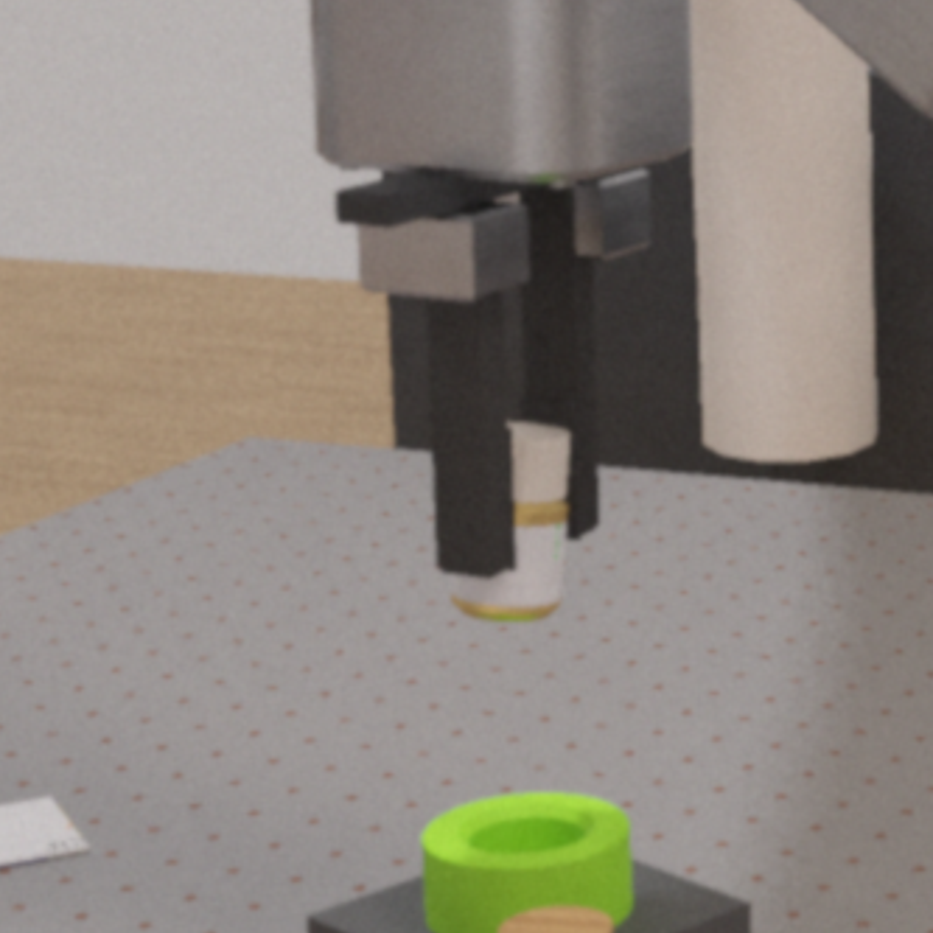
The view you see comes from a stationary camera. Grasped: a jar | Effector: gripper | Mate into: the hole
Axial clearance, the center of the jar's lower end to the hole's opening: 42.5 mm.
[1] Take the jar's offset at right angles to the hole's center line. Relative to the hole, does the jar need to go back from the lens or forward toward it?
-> Forward toward the lens, 2.6 mm.
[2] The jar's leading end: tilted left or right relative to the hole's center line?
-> Left
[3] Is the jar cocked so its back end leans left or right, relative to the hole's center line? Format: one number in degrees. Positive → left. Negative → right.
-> -6
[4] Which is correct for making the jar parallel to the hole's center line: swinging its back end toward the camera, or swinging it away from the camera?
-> Toward
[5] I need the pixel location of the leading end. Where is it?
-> (504, 613)
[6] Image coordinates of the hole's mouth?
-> (526, 828)
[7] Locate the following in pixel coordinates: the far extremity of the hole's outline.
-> (525, 808)
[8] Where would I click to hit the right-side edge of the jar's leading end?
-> (548, 615)
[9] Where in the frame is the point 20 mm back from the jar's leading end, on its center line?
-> (512, 509)
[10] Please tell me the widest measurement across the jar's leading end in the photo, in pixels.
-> 87
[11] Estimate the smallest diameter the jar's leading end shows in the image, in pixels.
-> 18
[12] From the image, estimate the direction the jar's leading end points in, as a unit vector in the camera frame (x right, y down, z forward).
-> [-0.09, 0.99, 0.09]
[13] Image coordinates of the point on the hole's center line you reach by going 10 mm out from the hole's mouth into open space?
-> (524, 778)
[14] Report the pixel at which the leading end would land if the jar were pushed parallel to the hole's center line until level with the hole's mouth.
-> (513, 824)
